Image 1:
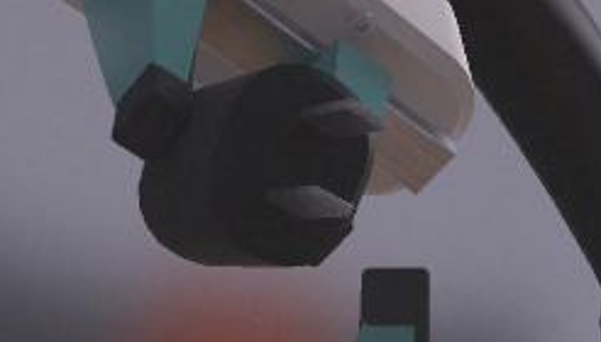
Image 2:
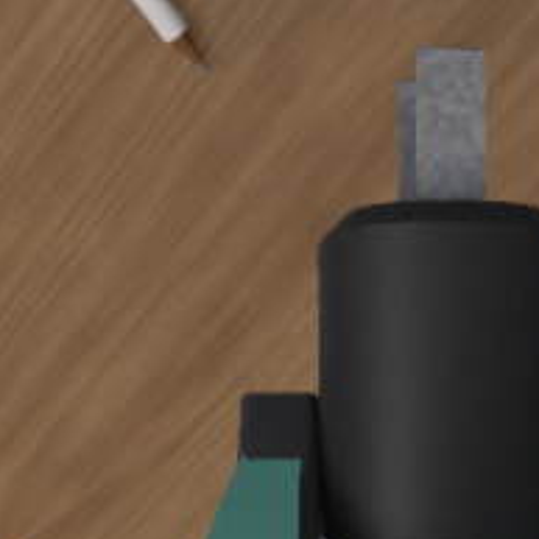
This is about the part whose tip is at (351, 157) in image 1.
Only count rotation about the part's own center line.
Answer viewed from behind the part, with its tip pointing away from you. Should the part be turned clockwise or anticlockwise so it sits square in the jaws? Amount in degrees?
6° anticlockwise
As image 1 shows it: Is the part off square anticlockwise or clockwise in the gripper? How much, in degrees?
6° anticlockwise
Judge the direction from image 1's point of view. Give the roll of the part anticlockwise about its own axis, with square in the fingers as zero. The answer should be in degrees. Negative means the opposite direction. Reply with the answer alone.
6
